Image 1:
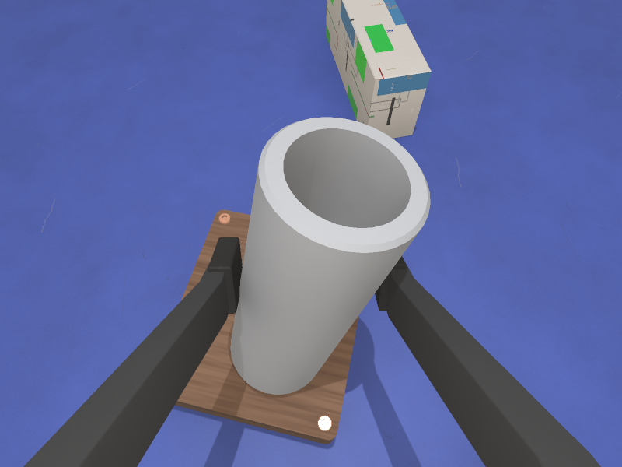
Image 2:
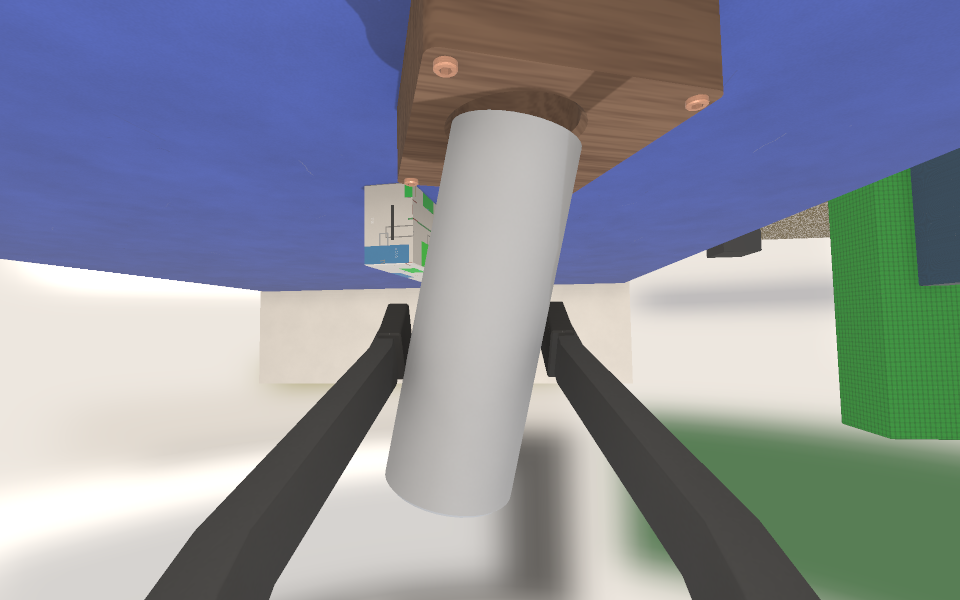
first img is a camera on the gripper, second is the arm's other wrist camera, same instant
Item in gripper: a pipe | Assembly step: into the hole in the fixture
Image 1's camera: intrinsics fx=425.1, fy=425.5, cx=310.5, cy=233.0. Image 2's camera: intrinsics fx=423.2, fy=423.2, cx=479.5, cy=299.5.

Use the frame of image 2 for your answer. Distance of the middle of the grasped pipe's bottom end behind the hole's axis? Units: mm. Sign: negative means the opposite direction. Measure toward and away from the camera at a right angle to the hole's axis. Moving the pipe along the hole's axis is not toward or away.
-3.7

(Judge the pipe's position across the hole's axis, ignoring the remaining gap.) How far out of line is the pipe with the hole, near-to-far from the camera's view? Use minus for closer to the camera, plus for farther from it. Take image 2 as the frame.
-3.7 mm

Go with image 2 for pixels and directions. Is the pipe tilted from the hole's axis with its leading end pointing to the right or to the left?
Right

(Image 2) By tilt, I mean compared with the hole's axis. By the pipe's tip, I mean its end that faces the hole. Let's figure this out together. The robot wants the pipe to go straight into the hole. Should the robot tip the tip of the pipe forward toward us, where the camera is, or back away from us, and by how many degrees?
Back away from us, 5 degrees.

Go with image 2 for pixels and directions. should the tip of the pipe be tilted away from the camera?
yes
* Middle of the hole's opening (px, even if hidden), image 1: [278, 340]
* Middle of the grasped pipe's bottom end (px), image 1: [277, 346]
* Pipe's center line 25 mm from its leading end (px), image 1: [287, 322]
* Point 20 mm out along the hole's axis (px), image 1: [274, 326]
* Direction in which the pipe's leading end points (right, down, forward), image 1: [-0.21, 0.56, 0.80]
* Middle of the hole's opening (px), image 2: [515, 129]
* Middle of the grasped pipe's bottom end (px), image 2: [515, 139]
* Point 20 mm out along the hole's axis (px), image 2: [516, 193]
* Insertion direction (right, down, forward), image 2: [-0.01, -1.00, 0.06]
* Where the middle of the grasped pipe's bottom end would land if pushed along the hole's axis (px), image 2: [515, 123]
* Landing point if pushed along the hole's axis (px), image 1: [278, 349]

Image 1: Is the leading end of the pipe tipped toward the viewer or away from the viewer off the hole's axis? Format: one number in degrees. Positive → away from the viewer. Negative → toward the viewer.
-3
